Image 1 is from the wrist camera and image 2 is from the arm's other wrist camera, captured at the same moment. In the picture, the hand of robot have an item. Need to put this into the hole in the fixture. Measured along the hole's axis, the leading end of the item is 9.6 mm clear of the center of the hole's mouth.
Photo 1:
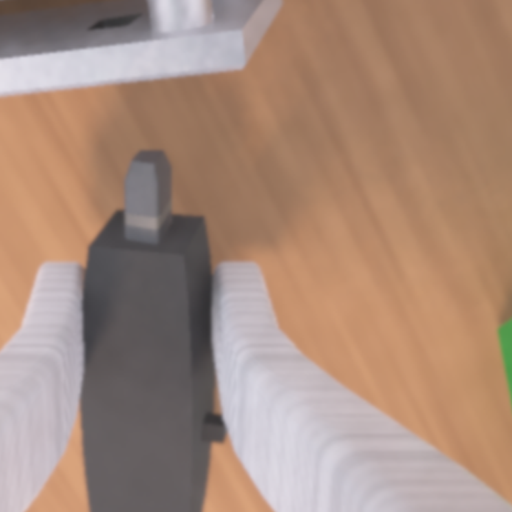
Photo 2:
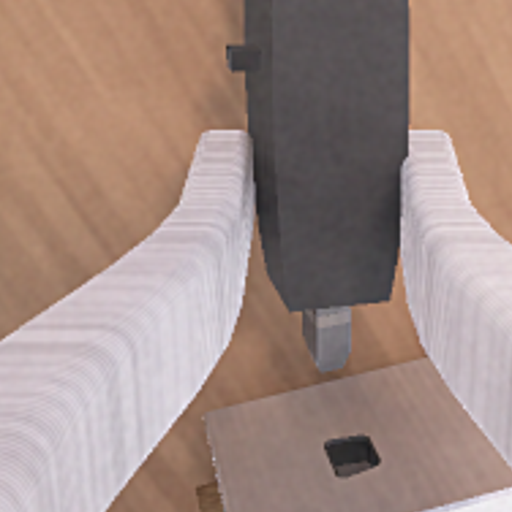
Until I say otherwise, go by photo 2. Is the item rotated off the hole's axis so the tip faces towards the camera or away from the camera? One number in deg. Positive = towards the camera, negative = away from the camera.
2
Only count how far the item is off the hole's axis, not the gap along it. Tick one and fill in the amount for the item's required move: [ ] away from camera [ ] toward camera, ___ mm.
Toward camera, 1.2 mm
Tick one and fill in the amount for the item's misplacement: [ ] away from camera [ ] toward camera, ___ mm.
Away from camera, 1.2 mm
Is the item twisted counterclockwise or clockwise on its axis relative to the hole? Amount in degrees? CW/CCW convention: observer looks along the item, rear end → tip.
counterclockwise, 2°
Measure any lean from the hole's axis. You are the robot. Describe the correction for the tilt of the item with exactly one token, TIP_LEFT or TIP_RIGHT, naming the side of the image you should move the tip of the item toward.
TIP_RIGHT
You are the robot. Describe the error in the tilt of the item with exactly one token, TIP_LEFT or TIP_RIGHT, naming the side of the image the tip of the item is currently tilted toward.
TIP_LEFT
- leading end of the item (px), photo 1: [147, 156]
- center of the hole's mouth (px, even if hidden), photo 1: [120, 55]
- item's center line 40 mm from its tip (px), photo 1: [152, 498]
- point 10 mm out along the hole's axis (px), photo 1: [138, 164]
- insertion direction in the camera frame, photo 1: [-0.15, -0.90, -0.42]
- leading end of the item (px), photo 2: [327, 362]
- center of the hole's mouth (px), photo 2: [352, 454]
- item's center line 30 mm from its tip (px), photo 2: [323, 45]
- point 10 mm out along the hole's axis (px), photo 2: [336, 362]
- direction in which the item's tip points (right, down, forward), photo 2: [0.01, 0.96, 0.29]
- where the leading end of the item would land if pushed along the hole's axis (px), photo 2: [342, 449]
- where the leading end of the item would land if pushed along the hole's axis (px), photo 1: [130, 52]
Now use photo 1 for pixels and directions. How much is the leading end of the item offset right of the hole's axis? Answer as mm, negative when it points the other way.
1.0
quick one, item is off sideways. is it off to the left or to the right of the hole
to the right
